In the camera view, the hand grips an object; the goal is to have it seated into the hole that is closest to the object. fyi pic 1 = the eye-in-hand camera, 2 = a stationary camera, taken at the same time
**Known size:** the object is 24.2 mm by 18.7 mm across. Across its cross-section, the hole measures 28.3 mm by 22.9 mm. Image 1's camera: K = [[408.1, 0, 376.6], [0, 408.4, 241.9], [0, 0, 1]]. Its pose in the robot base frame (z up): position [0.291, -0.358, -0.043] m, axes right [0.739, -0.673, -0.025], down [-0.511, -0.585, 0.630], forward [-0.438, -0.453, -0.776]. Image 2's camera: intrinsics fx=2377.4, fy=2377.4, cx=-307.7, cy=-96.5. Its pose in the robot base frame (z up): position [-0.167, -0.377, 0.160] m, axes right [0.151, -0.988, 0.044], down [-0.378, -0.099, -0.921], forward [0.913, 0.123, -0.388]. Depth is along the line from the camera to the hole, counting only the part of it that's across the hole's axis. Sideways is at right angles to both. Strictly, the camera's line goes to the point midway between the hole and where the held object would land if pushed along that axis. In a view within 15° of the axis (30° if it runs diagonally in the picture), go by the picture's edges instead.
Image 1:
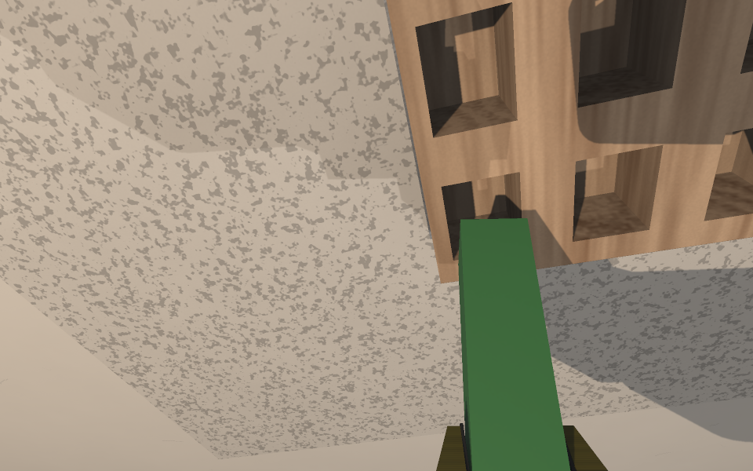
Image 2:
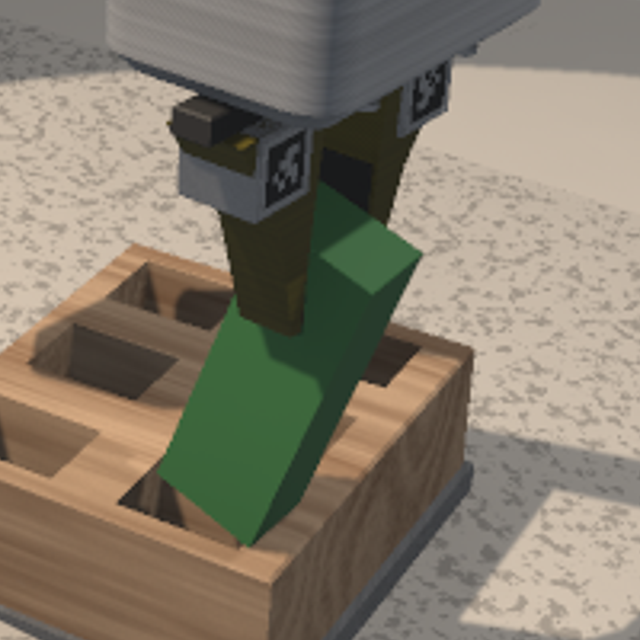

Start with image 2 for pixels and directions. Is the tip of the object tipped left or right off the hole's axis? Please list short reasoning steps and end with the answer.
Tip at (227, 489)
50 mm back along its center line: (302, 327)
If it were straight, that would be at (241, 279)
The difference has a component of 63.4 px right
At about 5.14 px/mm, that's 63.4 / 5.14 = 12.3 mm
Its rear end leans asin(12.3 / 50) = 14° that way, so its tip points left
Answer: Left
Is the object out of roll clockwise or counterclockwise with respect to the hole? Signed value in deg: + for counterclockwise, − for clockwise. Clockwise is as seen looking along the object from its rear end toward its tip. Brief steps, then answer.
Across its tip, its midline runs from (181, 452) to (273, 527)
Matched to the hole, that would run from (178, 456) to (277, 523)
So it's rolled about 7° clockwise
Answer: -7
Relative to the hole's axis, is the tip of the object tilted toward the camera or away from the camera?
Away
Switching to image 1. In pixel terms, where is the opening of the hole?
(484, 219)
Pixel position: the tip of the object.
(489, 242)
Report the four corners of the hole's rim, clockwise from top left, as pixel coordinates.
(441, 186), (519, 171), (523, 249), (453, 260)
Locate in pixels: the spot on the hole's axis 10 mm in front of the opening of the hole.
(489, 237)
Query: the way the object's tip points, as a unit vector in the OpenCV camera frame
[0.08, -0.81, 0.58]
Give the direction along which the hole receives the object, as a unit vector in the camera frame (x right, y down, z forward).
[0.04, -0.57, 0.82]
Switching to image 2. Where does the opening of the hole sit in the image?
(200, 500)
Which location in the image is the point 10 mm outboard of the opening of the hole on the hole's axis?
(202, 460)
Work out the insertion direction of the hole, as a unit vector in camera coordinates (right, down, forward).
[0.02, 0.94, 0.34]
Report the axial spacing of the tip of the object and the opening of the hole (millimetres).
4.8 mm
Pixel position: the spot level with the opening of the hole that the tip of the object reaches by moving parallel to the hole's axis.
(225, 508)
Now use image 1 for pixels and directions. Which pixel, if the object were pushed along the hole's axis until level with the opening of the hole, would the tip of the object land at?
(487, 234)
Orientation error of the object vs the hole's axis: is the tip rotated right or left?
Right
